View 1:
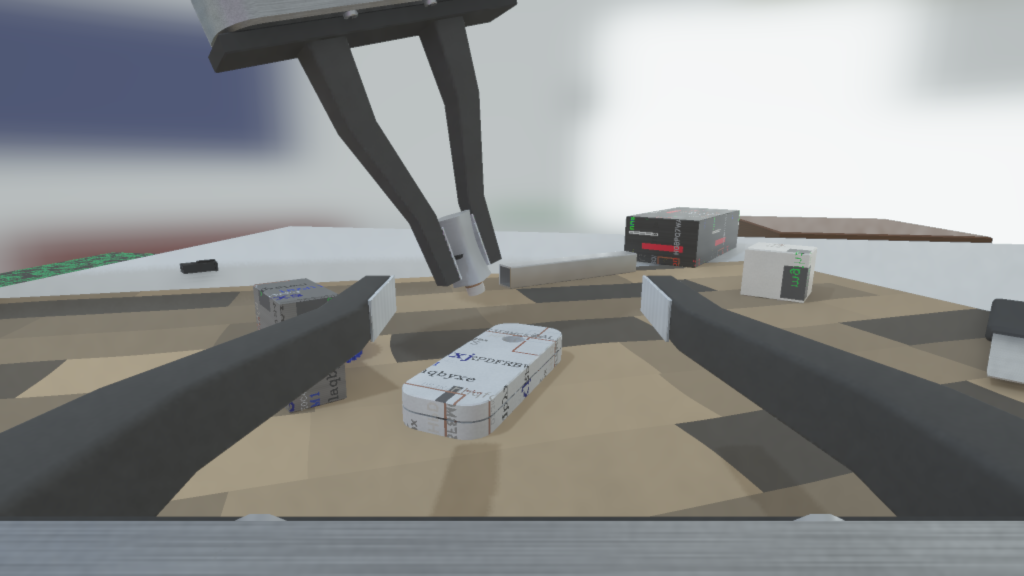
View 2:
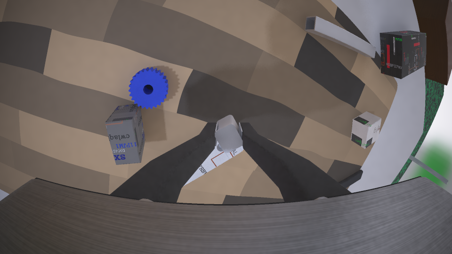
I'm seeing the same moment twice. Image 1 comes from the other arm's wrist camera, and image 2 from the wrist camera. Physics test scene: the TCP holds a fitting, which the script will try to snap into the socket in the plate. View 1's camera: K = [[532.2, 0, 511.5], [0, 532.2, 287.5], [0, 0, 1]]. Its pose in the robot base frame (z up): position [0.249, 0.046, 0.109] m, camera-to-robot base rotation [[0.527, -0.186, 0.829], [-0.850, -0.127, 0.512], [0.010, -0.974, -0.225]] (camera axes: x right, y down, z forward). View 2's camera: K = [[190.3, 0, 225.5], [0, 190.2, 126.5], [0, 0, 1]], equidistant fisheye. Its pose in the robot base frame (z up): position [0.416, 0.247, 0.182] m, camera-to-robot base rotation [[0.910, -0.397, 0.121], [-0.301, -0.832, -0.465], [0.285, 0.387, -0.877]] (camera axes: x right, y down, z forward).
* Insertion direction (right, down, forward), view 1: [-0.01, 0.97, 0.22]

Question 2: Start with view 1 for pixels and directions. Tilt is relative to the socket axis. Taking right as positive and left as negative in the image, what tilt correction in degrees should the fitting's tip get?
-19°
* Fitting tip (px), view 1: (477, 292)
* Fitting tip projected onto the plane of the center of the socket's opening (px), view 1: (477, 322)
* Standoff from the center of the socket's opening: 0.0139 m
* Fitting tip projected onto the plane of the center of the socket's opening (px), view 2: (223, 118)
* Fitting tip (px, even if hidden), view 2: (228, 124)
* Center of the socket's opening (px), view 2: (221, 147)
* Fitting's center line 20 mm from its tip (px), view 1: (461, 250)

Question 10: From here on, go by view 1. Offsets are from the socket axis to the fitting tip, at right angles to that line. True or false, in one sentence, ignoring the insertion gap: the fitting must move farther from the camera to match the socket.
False, it must not move farther from the camera.

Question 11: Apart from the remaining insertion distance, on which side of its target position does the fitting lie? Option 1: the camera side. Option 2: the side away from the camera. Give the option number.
2
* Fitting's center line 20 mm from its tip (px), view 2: (228, 131)
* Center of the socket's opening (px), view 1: (513, 338)
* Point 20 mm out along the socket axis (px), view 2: (228, 158)

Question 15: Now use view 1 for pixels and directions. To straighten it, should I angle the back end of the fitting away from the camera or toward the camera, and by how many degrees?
Away from the camera, 3 degrees
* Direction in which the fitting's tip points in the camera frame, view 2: [0.00, -0.25, 0.97]

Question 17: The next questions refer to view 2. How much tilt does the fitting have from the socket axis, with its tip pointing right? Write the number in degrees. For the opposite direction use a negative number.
16

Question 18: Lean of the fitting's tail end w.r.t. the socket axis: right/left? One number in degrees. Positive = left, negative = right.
16
